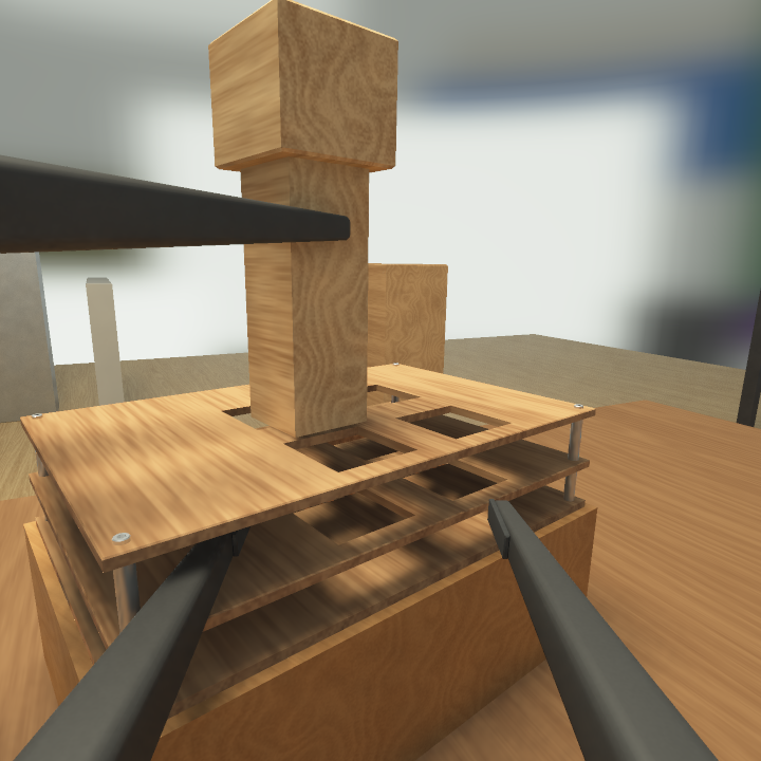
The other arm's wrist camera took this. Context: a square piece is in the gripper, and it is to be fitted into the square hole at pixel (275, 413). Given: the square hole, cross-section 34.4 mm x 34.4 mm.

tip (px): [308, 419]
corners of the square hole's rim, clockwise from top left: [220, 410], [289, 399], [330, 415], [257, 430]
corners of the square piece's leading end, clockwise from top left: [251, 416], [319, 403], [366, 421], [295, 437]
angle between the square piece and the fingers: 90.0 degrees
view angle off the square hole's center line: 74.2 degrees
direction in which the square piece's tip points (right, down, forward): [-0.01, 0.97, 0.24]
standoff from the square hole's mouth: 0.001 m
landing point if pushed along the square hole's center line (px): [308, 421]

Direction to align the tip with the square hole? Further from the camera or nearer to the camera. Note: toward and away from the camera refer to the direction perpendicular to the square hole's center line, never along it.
further

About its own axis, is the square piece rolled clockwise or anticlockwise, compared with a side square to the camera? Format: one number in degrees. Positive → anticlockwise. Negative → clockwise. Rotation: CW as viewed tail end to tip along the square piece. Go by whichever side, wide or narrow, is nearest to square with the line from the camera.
33.3
